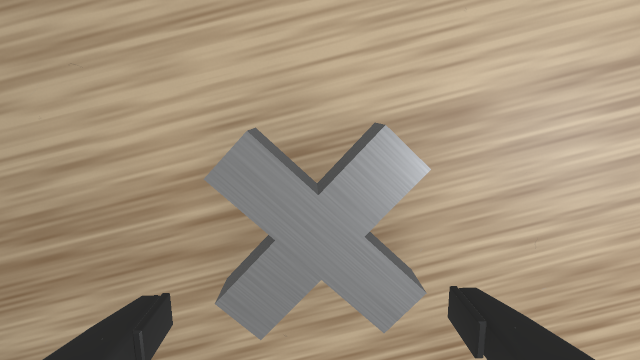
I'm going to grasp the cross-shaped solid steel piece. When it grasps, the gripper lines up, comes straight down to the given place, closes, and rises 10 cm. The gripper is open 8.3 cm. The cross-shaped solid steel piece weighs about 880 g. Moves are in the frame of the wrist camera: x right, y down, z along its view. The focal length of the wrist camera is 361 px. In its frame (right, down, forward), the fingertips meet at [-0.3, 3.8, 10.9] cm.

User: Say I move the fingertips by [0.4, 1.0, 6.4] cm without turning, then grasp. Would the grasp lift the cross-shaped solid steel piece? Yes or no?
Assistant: No

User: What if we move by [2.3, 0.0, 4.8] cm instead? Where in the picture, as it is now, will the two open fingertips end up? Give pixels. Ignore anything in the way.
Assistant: [271, 268] and [460, 264]

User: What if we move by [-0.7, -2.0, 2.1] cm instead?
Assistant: [175, 231] and [406, 227]

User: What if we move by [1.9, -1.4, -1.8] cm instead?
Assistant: [217, 276] and [546, 268]

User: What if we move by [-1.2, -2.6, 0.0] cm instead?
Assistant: [133, 220] and [410, 215]
